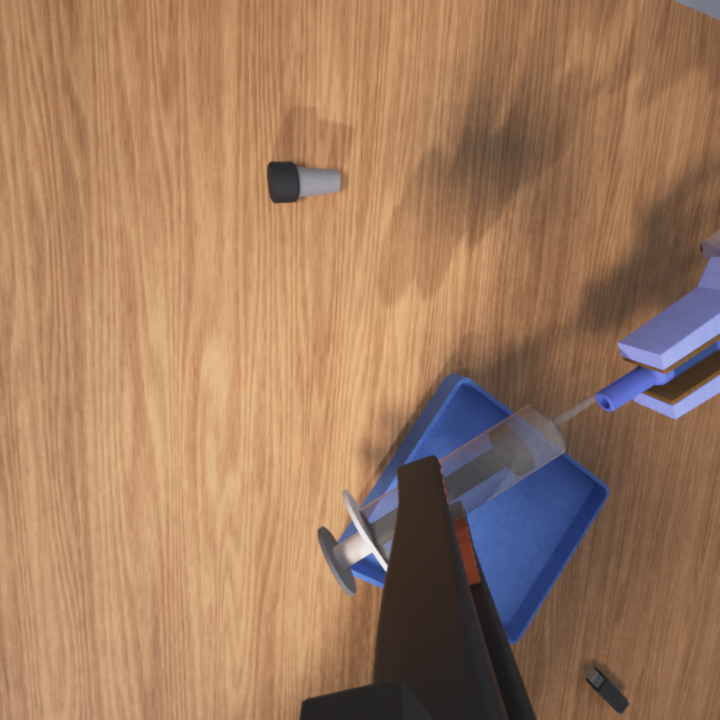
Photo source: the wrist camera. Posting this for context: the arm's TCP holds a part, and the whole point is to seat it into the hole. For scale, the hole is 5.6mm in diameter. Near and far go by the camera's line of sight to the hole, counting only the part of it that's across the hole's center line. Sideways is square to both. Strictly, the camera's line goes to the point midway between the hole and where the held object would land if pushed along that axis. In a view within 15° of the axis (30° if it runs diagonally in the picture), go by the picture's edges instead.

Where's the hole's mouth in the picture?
x=603, y=402

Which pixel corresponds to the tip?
x=592, y=398

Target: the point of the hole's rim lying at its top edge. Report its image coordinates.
x=598, y=396

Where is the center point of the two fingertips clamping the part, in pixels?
x=431, y=487

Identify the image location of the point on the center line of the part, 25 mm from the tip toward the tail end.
x=538, y=432

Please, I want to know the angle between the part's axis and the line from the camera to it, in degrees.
64

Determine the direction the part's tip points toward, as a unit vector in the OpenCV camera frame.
[0.86, -0.51, 0.07]

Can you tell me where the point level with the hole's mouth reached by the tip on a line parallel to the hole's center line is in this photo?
x=598, y=394
